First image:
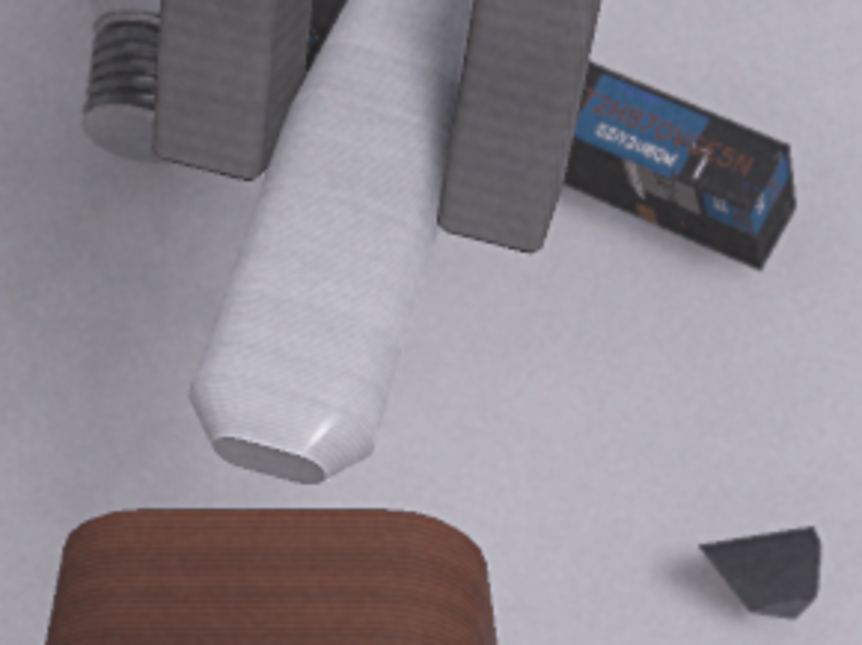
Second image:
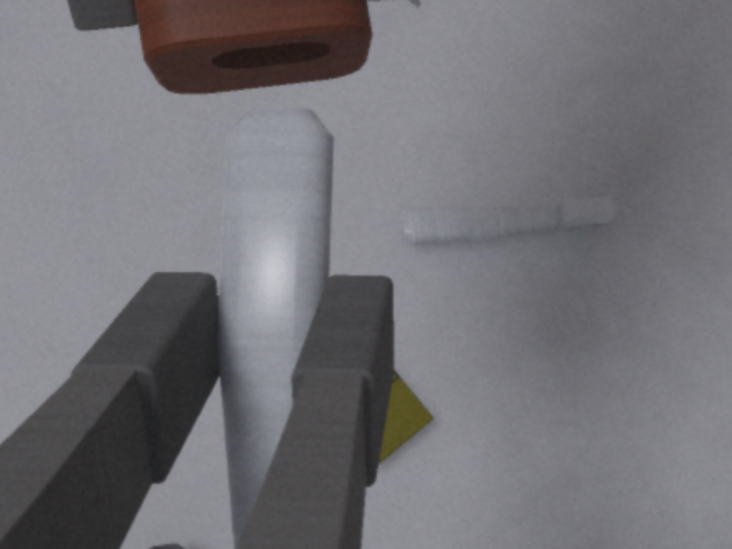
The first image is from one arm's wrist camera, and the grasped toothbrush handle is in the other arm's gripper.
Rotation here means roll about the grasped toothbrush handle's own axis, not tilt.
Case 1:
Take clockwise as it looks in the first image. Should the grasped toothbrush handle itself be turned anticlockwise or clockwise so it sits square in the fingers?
anticlockwise
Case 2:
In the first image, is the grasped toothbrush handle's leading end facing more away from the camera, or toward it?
toward
